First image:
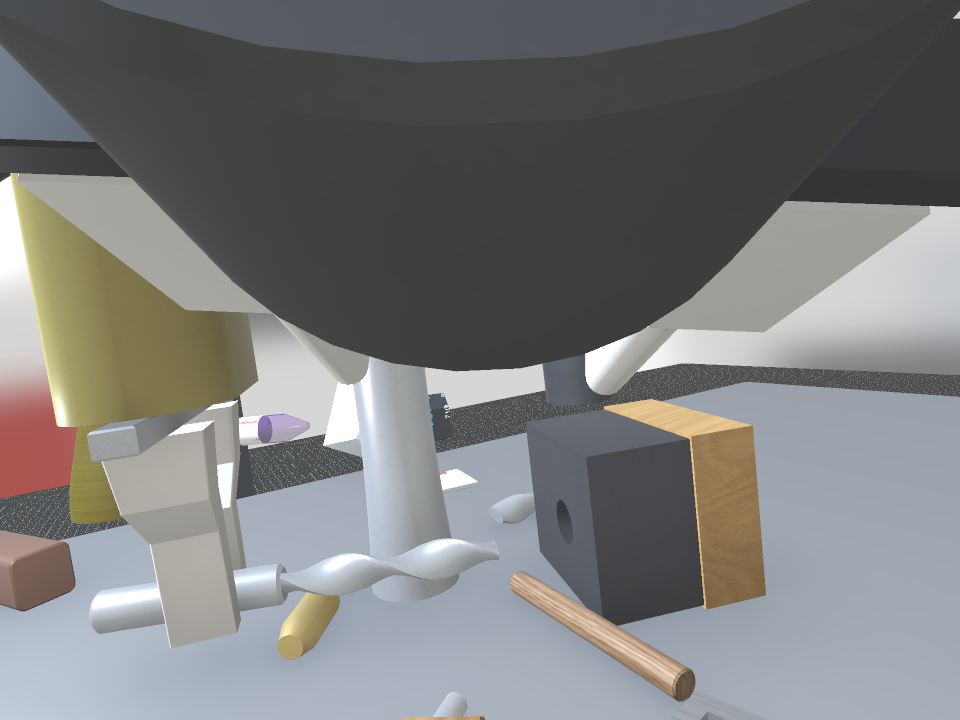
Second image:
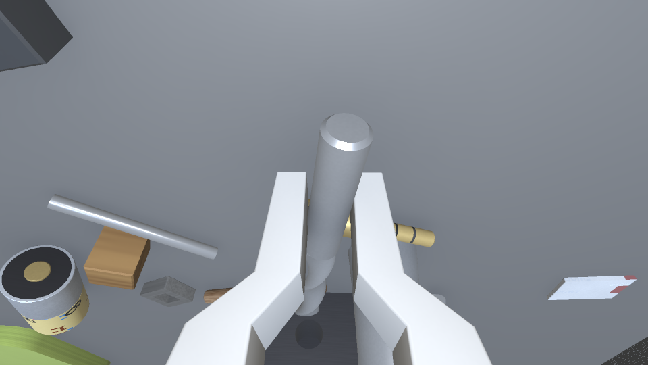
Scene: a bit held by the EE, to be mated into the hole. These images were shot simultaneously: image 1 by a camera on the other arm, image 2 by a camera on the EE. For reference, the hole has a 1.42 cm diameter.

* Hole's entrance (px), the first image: (564, 522)
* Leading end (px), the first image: (496, 550)
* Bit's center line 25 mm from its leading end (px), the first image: (413, 563)
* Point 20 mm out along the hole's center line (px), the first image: (502, 534)
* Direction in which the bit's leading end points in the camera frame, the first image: [0.99, -0.12, 0.12]
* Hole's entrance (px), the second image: (309, 334)
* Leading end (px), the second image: (306, 310)
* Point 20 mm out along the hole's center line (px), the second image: (308, 321)
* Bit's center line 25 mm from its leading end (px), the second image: (311, 289)
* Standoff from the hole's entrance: 22.7 mm
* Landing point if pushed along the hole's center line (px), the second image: (307, 325)
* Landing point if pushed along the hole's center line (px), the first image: (567, 535)
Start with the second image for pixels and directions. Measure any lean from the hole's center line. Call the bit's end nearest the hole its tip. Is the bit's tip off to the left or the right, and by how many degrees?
The left, 5°
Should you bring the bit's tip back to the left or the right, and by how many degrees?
The right, 5°
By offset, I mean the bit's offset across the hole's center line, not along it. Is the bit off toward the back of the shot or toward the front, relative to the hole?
Toward the back
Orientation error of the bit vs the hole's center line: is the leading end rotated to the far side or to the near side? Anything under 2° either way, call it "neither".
neither
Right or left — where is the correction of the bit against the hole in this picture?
Right
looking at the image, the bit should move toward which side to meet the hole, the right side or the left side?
the right side
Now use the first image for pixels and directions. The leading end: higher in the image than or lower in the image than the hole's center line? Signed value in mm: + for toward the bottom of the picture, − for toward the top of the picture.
+4.1
